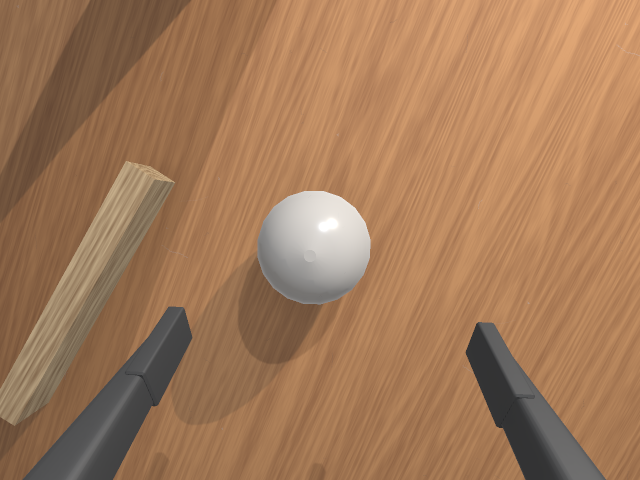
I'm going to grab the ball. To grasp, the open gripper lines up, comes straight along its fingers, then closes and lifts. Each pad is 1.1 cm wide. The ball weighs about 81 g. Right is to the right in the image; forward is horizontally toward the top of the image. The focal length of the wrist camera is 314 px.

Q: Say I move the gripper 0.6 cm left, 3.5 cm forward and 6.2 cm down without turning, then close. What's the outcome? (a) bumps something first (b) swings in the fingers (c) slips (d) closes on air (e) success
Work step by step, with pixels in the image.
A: Open fingertips: [230, 211] and [407, 218]
Their height above the table: 4.9 cm
Way in: clear.
The fingers overlap it by 1.7 cm from their tips.
They meet a corner or a slope.
That's too steep for friction to hold.
Answer: c
